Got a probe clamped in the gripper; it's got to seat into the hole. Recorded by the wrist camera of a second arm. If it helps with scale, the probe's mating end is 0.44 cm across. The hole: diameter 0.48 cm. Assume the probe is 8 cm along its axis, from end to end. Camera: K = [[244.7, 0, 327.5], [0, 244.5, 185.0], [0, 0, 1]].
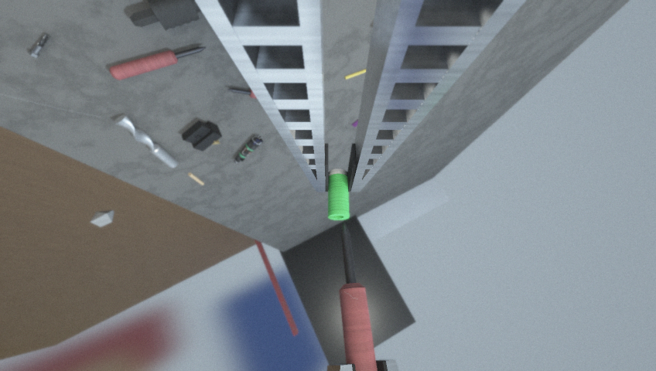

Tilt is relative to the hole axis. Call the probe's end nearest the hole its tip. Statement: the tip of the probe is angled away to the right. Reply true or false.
false

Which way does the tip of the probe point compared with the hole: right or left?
Left

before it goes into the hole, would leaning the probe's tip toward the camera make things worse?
no

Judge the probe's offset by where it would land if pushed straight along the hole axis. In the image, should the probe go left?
Yes

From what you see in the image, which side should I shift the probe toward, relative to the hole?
The left
